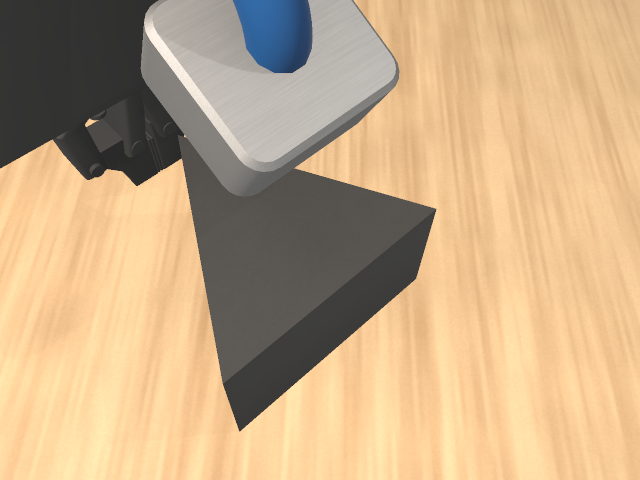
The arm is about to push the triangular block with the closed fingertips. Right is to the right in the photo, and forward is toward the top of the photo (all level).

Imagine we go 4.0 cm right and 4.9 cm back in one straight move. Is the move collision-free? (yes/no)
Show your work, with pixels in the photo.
Path of the gripper's tip: [151, 161] to [254, 281]
Height above the table: 0.5 cm to 0.5 cm
After 1.8 cm, a finger hits the triangular block at [181, 147].
Answer: no
